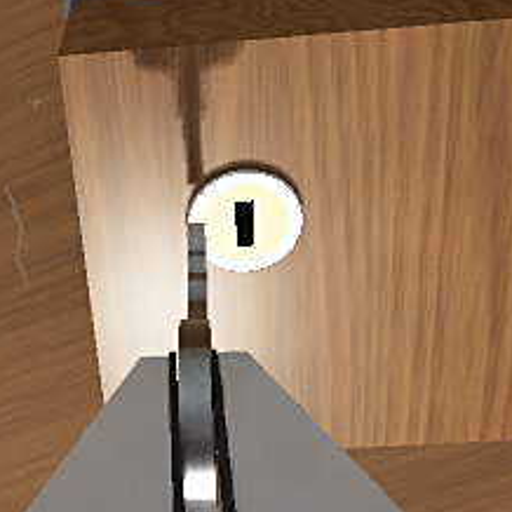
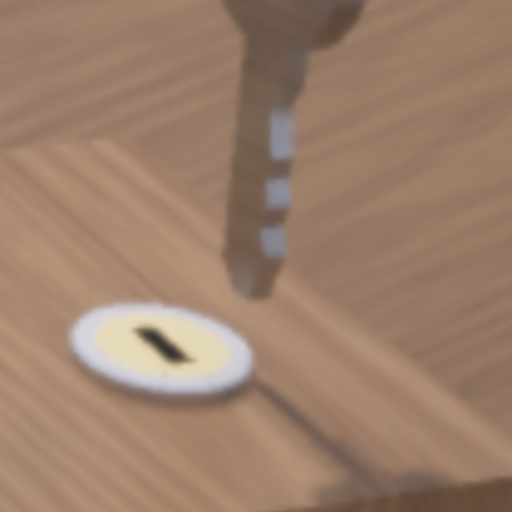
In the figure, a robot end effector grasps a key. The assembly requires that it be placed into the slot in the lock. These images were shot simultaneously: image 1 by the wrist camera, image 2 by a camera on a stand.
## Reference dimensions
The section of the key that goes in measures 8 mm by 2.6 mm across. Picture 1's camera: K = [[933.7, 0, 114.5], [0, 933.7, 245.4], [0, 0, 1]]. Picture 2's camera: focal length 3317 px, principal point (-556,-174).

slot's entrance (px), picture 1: (245,223)
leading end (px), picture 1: (197,229)
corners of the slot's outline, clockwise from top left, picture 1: (234,201), (254,199), (255,245), (236,246)
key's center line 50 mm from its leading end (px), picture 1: (199,498)
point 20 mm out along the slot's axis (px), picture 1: (257,292)
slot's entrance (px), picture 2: (161,345)
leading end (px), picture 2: (251,295)
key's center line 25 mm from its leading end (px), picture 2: (276,61)
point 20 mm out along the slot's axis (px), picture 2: (185,169)
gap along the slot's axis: 6 mm
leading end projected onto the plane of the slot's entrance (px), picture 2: (243,351)
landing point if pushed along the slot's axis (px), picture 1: (195,209)

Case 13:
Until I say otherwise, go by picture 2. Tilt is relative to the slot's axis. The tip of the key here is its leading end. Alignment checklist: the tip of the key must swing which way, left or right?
left

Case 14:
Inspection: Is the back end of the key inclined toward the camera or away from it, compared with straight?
The back end is inclined 7° away from the camera.

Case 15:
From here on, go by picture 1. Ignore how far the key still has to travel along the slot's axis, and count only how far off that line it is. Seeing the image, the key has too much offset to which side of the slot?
The left

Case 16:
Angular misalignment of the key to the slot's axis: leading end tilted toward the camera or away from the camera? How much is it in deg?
toward, 7°

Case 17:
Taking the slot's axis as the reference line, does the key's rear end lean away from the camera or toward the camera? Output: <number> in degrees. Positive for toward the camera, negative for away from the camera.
-7
